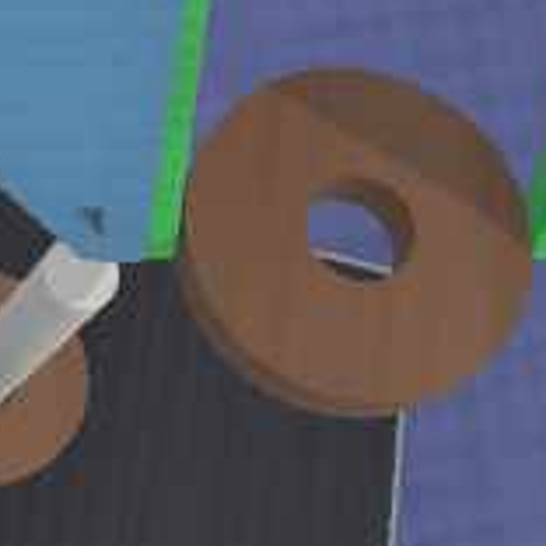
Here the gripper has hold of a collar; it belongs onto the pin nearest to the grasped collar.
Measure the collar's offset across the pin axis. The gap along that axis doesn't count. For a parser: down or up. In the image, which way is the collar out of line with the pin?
down

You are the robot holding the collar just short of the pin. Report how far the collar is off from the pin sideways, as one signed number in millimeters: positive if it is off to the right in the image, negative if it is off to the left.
+11 mm

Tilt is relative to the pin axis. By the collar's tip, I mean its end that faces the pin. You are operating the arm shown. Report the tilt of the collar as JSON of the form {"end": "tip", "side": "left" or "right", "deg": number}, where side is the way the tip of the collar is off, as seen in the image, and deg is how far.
{"end": "tip", "side": "right", "deg": 7}

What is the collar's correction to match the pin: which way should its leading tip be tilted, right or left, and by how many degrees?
Left, 7 degrees

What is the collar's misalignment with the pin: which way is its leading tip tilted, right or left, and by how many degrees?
Right, 7 degrees
